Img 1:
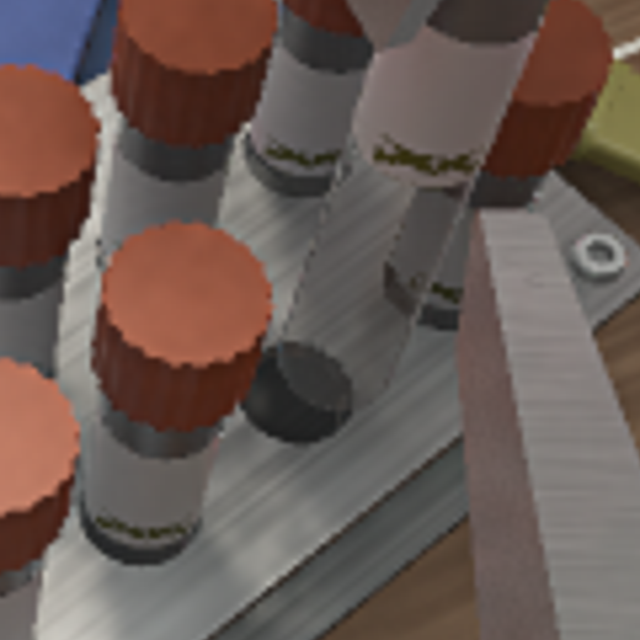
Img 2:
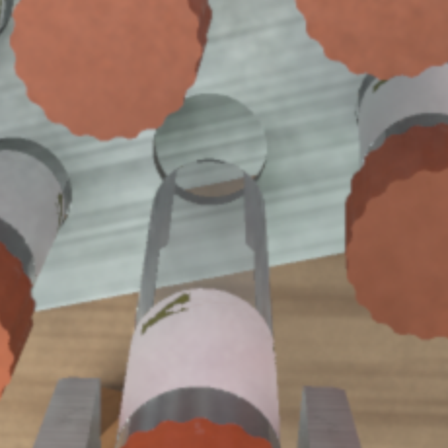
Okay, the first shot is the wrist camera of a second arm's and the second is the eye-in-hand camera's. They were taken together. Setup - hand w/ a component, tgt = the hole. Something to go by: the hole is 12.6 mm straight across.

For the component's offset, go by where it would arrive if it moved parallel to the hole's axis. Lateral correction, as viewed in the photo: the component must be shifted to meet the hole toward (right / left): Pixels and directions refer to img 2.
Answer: Left

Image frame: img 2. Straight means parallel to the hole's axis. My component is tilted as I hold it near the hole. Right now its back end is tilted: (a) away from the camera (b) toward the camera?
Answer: b

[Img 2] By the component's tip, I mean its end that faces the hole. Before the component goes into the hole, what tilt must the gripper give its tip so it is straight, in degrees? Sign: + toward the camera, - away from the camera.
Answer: +3°

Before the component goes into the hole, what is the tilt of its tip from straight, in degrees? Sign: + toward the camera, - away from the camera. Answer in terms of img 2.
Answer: -3°

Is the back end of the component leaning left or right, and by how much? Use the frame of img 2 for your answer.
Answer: Right, 3°

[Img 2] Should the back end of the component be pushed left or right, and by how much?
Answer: Left, 3°

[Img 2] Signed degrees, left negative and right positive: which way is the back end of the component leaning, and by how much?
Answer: +3°

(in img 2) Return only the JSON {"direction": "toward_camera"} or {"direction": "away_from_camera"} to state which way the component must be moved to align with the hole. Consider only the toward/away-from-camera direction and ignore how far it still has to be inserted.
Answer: {"direction": "toward_camera"}
